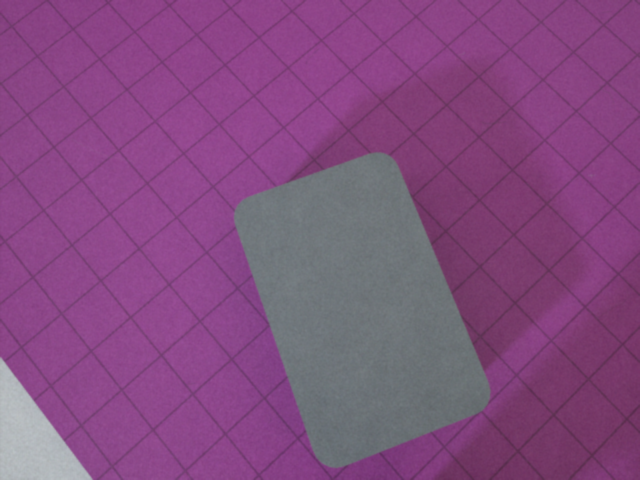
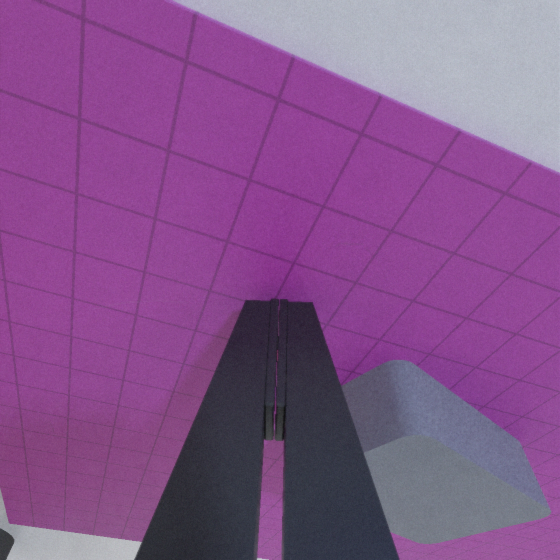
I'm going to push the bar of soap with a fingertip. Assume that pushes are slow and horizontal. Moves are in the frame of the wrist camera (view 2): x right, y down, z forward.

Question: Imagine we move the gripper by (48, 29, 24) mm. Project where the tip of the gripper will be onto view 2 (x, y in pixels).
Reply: (416, 394)

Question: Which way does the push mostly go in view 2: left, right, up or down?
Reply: right

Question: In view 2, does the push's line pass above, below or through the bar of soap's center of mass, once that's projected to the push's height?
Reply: Above it

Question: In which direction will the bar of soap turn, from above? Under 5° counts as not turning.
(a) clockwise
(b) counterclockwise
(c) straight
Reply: a

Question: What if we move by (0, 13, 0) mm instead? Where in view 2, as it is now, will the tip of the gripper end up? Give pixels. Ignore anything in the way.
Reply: (278, 362)
